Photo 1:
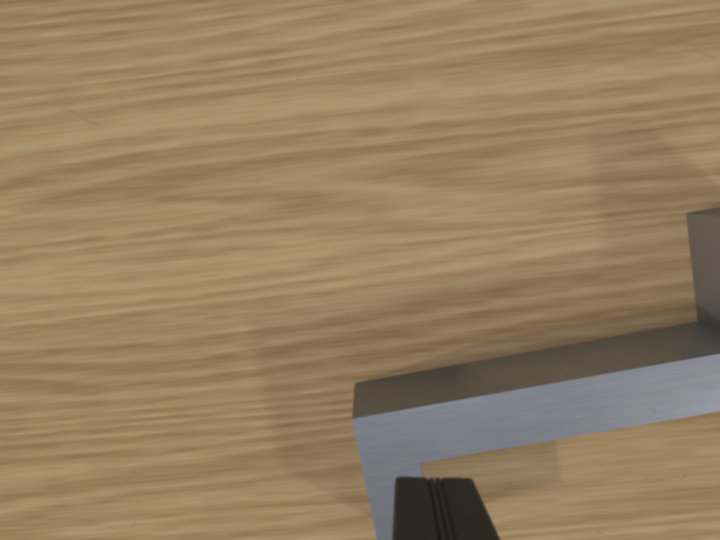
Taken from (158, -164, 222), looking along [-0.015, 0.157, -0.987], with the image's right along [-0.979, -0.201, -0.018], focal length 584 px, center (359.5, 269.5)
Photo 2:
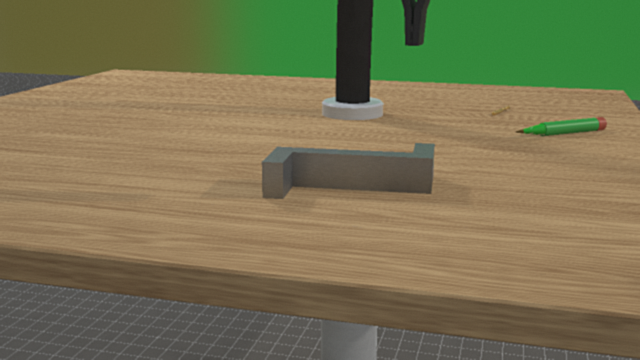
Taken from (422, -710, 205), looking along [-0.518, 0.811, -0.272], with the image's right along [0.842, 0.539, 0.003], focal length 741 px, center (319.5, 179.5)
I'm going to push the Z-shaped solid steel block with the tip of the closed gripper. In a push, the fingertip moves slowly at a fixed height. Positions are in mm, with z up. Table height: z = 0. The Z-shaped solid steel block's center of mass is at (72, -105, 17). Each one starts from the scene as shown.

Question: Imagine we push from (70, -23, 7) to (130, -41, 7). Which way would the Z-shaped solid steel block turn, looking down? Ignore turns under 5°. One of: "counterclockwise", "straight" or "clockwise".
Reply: clockwise

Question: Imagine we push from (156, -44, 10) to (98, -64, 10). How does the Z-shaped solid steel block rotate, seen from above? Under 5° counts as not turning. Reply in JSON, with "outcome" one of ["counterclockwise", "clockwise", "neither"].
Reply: {"outcome": "counterclockwise"}

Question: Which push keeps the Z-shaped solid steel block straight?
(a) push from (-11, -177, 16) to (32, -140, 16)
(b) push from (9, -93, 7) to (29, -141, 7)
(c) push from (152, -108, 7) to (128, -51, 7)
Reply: (a)

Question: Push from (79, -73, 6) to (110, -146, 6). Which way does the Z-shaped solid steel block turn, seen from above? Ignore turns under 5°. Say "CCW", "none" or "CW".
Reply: CW

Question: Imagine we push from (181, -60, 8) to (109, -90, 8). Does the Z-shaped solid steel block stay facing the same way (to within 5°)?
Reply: Yes.
